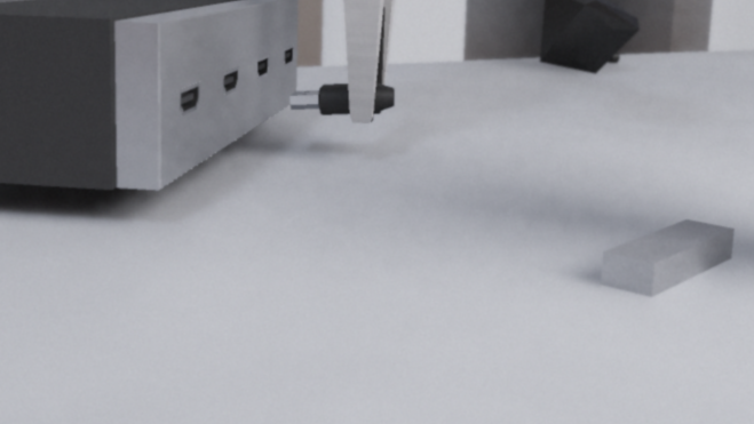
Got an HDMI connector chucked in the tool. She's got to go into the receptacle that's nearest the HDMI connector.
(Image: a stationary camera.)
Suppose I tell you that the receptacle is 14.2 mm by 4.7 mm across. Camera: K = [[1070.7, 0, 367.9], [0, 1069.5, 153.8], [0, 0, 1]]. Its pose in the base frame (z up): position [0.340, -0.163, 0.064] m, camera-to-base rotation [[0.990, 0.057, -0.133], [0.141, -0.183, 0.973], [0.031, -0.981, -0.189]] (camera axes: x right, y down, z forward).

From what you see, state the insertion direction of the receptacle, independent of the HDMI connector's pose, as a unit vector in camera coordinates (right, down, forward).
[-0.99, -0.06, 0.13]

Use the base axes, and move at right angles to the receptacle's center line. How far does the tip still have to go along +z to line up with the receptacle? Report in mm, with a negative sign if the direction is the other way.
9.9

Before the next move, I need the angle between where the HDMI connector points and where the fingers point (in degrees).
85.6 degrees

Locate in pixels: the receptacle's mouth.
[262, 67]

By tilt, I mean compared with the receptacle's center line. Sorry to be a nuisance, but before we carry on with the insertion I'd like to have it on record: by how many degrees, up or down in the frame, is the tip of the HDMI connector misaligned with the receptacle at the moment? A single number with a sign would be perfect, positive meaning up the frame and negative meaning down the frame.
-4.9°

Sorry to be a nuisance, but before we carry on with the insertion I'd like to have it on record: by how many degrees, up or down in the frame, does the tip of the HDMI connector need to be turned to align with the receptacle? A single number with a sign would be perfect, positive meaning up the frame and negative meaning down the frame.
+4.9°

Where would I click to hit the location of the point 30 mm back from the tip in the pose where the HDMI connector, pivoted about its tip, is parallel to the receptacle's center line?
[389, 105]

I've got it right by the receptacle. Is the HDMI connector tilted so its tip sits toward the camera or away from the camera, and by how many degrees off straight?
Tip toward the camera, 3.9°

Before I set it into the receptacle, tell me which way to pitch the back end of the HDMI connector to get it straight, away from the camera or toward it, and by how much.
Toward the camera by 3.9°

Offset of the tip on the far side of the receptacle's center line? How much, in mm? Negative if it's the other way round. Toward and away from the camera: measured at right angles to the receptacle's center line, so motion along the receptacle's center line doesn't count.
1.1

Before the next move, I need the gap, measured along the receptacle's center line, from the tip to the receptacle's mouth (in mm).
9.5 mm

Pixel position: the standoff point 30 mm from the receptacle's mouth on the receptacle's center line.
[359, 71]

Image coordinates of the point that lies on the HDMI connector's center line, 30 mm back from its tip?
[389, 97]

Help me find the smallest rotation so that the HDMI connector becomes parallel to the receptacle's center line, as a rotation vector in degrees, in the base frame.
[0, 4, -4]

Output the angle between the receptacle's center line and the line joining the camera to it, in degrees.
76.5 degrees

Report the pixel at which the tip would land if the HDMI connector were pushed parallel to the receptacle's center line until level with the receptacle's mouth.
[262, 99]

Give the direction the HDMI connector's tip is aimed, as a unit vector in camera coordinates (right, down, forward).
[-1.00, 0.03, 0.07]

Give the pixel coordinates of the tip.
[292, 100]

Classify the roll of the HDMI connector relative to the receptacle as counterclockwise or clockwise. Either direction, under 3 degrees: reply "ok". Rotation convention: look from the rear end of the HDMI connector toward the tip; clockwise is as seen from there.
ok

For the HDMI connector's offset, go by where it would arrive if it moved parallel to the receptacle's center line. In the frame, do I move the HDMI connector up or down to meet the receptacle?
up

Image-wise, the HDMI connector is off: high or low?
Low

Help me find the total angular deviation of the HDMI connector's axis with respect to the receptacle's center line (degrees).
6.2 degrees
